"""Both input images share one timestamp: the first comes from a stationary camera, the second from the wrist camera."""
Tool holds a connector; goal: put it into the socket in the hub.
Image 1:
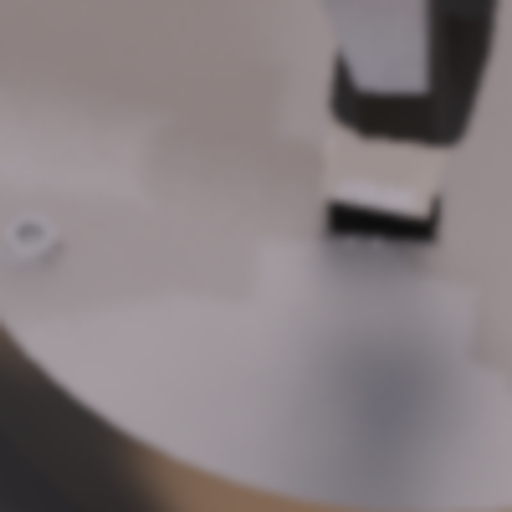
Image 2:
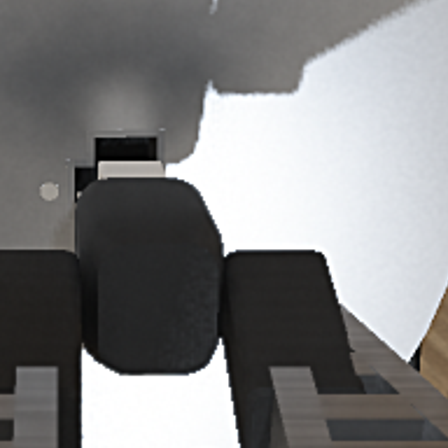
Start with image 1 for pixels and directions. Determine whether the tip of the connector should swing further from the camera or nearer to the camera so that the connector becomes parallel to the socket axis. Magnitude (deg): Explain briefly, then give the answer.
If it were straight, the connector would be seen about 39° from end-on
It's seen about 39° from end-on
Its back end leans 39 - 39 = 0°
Final answer: 0°
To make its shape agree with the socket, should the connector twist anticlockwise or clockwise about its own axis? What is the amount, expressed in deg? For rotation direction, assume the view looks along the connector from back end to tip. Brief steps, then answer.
Across its tip, its midline runs from (322, 172) to (429, 193)
Matched to the socket, that would run from (322, 173) to (429, 192)
So it's rolled about 1° clockwise
Final answer: Anticlockwise, 1°
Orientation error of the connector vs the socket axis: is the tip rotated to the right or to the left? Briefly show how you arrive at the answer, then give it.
Tip at (376, 183)
10 mm back along its center line: (392, 125)
If it were straight, that would be at (380, 122)
The difference has a component of 12.1 px to the right
At about 9.54 px/mm, that's 12.1 / 9.54 = 1.3 mm
Its back end leans asin(1.3 / 10) = 7° that way, so its tip points to the left
Final answer: Left
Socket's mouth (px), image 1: (384, 213)
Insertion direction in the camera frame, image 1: [0.01, 0.73, 0.69]
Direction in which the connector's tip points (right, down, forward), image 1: [-0.12, 0.70, 0.71]
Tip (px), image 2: (128, 213)
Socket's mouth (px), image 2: (126, 188)
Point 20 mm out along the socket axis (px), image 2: (136, 257)
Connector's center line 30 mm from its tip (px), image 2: (152, 292)
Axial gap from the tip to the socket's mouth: 5.0 mm
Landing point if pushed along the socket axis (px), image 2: (126, 197)
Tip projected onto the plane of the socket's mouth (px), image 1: (373, 212)
